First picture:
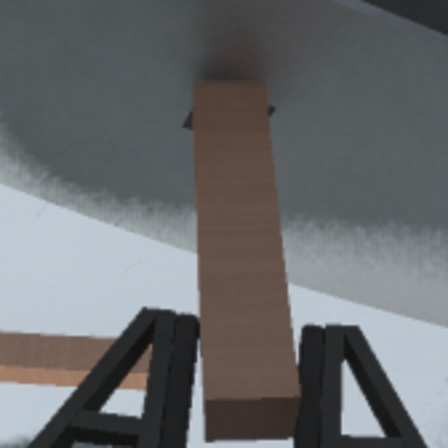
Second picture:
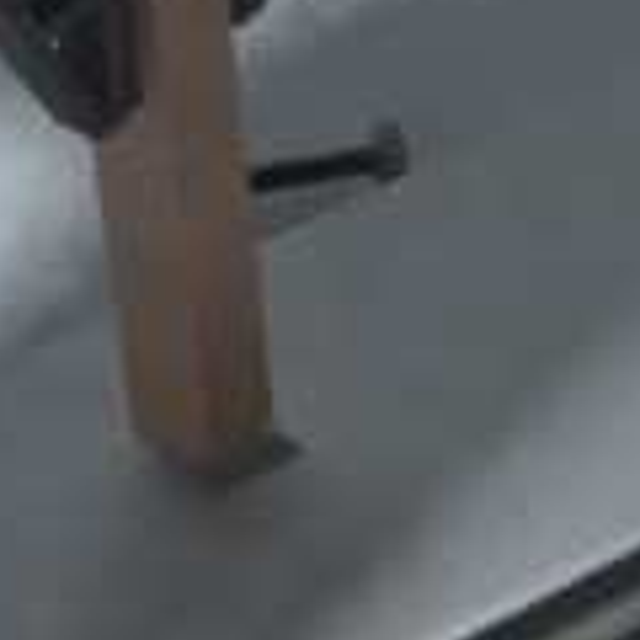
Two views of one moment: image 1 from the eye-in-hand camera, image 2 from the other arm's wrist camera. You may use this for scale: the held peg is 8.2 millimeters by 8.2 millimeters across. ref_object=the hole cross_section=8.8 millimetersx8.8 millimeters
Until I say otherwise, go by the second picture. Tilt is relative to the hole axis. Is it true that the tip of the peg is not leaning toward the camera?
No
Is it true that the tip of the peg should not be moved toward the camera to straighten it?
Yes
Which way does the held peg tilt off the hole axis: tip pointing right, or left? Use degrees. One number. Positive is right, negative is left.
-4
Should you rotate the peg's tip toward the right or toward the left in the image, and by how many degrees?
Toward the right, 4°
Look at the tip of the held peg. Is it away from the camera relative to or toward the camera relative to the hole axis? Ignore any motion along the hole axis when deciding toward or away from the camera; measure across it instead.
away
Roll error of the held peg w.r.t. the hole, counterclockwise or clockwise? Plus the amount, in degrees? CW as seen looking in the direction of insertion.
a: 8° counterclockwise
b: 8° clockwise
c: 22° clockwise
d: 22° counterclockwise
d
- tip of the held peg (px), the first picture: [228, 107]
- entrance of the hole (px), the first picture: [228, 117]
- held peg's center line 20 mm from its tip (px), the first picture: [237, 239]
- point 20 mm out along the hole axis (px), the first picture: [208, 253]
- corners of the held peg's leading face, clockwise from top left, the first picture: [193, 81], [264, 81], [261, 132], [193, 132]
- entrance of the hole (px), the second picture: [231, 448]
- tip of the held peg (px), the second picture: [204, 427]
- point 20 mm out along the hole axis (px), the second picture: [193, 245]
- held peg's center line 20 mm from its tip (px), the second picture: [175, 202]
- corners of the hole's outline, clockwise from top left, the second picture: [159, 443], [250, 399], [305, 453], [212, 499]
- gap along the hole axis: 1 mm
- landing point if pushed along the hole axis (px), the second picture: [205, 437]
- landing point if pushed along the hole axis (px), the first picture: [229, 101]
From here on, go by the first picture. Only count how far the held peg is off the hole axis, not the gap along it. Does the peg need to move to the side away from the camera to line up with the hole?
Yes
